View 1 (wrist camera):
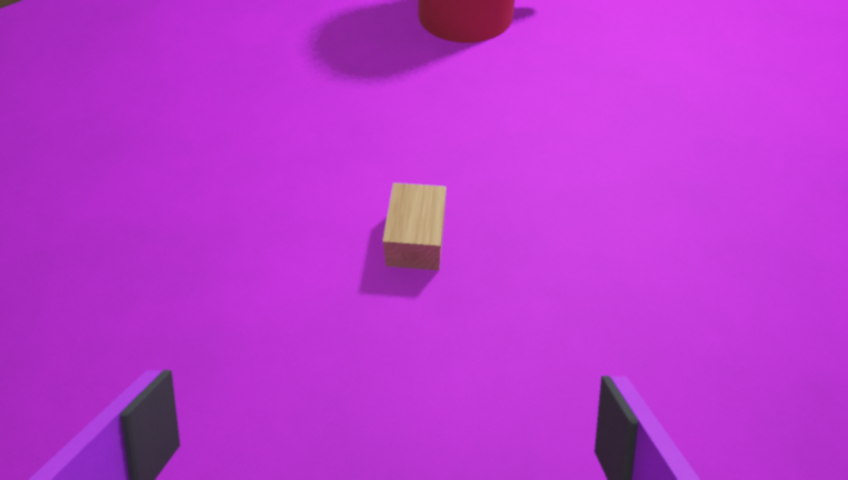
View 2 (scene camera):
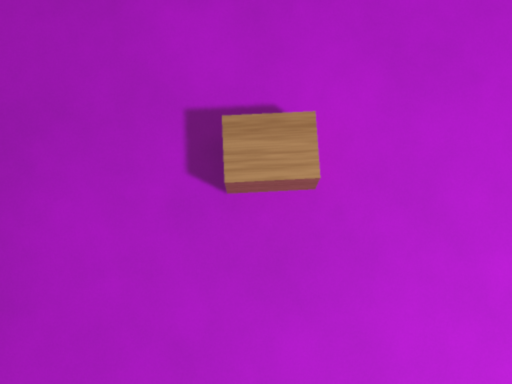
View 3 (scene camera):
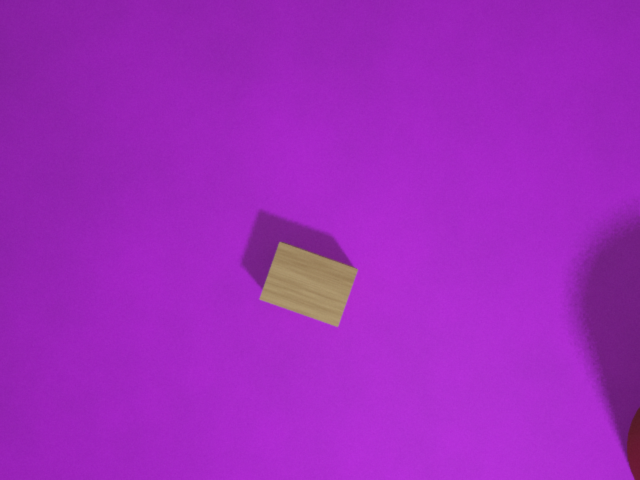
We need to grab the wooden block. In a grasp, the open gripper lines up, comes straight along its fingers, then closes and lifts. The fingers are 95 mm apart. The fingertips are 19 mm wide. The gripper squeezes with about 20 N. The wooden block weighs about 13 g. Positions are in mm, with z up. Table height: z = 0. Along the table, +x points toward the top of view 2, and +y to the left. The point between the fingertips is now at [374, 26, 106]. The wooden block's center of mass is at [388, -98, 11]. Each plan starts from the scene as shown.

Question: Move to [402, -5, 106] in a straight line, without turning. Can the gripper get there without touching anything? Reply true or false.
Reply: true

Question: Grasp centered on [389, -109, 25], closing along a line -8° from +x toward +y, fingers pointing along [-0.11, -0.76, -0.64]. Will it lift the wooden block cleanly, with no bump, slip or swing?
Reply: Yes.

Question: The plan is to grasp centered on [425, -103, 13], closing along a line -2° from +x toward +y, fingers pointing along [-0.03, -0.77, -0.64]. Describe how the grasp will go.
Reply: A finger hits the wooden block on the way in.

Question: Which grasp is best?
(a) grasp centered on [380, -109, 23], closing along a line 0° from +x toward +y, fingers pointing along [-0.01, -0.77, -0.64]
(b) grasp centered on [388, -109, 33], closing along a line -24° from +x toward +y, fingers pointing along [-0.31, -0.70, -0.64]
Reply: (a)

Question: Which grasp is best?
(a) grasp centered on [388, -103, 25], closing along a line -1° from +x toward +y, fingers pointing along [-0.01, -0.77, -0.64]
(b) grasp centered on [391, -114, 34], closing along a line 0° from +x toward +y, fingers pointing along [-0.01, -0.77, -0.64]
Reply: (a)

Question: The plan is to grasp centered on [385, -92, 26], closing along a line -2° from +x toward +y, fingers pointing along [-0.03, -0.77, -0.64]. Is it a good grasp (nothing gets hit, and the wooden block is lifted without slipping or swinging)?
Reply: Yes.

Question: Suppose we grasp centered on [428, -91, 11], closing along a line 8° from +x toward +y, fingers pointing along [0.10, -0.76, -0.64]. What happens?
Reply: A finger hits the wooden block on the way in.

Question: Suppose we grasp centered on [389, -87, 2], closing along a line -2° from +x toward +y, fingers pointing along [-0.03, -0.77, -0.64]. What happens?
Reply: A finger hits the table on the way in.
